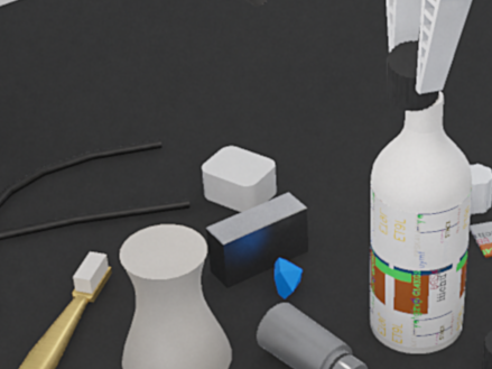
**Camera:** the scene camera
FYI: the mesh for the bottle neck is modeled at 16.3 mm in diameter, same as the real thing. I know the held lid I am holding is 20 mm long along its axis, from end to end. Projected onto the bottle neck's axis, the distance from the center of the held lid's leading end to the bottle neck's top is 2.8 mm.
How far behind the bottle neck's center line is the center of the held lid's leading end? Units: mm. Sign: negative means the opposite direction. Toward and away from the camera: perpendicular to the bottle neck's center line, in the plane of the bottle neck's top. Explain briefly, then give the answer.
Leading end at (413,92), bottle neck at (424,95)
Gap along the axis ≈ 2.8 mm
Pushed straight on, it lands at (413,98)
Its miss has a component of 2.9 px toward the viewer
Scale that way ≈ 1.23 px/mm
Offset = 2.9 / 1.23 = 2.4 mm
Answer: -2.4
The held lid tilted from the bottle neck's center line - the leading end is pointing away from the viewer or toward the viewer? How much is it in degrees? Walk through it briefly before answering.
If it were straight, the held lid would be seen about 58° from end-on
It's seen about 44° from end-on
Its top leans 58 - 44 = 14° toward the viewer, so its leading end points away from the viewer
Answer: 14° away
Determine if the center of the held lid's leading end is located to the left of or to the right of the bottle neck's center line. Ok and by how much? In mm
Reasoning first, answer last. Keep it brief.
Leading end at (413,92), bottle neck at (424,95)
Gap along the axis ≈ 2.8 mm
Pushed straight on, it lands at (413,98)
Its miss has a component of 11.5 px to the left
Scale that way ≈ 2.29 px/mm
Offset = 11.5 / 2.29 = 5.0 mm
Answer: 5.0 mm left
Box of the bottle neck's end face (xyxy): [406, 85, 443, 105]
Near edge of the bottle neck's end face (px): (424,105)
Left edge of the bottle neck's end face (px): (406,95)
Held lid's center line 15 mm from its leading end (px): (414,67)
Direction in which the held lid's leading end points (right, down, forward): [0.02, 0.60, 0.80]
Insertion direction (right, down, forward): [0.01, 0.77, 0.64]
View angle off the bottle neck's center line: 58°
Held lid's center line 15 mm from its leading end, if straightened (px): (414,62)
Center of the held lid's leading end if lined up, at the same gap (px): (424,90)
